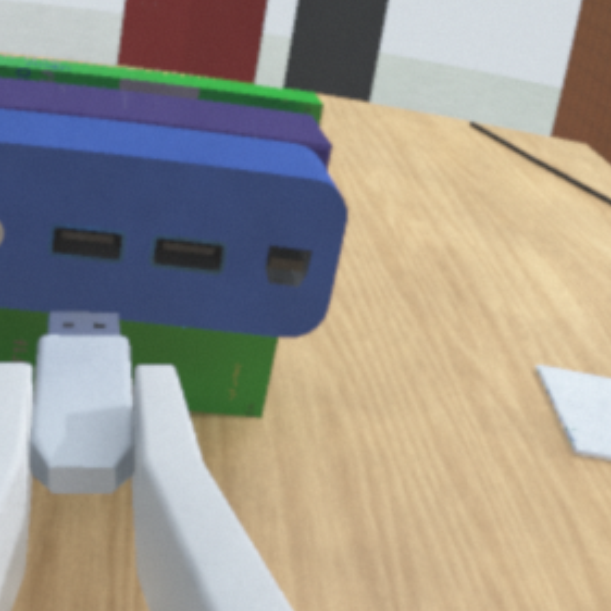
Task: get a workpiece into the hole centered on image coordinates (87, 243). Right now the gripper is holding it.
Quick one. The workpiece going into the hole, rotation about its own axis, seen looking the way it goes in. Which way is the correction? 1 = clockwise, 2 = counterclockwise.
1

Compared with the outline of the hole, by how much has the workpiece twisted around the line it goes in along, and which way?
Anticlockwise, 6°.

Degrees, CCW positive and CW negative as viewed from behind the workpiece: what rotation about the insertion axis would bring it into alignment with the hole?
-6°

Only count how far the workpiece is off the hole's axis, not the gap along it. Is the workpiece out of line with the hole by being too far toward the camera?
No

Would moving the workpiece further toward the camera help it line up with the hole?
Yes

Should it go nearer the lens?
Yes
